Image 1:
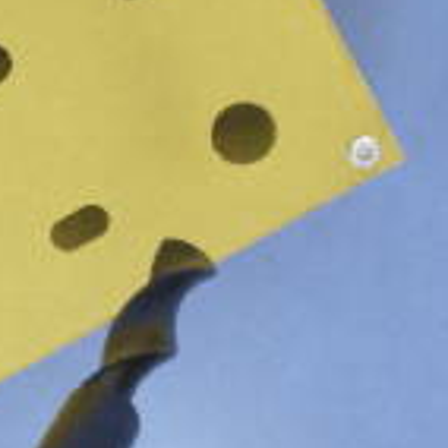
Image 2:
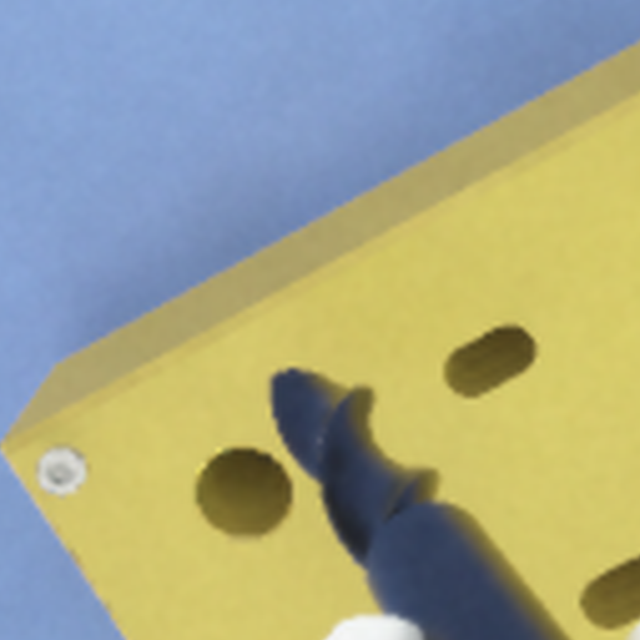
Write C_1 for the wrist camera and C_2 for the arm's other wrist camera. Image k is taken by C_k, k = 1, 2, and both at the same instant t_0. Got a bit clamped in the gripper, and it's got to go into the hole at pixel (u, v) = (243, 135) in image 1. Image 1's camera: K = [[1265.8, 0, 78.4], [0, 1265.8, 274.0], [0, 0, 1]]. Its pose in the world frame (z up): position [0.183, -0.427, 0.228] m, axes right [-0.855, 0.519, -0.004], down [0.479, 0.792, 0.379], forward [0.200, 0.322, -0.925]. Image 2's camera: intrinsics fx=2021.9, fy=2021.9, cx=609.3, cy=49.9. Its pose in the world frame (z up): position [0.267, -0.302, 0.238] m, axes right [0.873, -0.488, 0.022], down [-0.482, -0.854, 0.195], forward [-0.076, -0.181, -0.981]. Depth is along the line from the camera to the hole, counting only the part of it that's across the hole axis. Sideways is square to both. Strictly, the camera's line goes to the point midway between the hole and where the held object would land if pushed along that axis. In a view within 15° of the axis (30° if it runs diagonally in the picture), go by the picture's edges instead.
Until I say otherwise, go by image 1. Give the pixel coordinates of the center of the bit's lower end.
(189,257)
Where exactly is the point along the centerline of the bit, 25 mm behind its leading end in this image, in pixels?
(149,331)
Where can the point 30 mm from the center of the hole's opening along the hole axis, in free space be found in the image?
(268,193)
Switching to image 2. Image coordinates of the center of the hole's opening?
(243,494)
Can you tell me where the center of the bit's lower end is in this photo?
(315,396)
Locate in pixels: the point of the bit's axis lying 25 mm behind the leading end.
(366,472)
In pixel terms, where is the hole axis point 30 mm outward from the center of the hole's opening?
(195,622)
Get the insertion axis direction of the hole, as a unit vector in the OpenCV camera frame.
[-0.02, -0.19, 0.98]
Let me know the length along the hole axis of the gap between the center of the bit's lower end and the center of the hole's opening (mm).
12.7
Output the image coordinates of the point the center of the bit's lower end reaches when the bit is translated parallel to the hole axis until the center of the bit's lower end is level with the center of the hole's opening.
(329,354)
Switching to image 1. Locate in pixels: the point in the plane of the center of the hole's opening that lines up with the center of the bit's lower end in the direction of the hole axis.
(183,230)
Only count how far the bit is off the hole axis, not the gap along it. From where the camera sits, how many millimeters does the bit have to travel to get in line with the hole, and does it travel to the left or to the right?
14.0 mm, to the right
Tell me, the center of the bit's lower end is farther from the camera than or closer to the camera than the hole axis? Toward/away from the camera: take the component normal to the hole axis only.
Farther
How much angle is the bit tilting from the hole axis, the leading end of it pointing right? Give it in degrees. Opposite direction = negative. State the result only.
18
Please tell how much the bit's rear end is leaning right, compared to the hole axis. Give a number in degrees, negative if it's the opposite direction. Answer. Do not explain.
-18
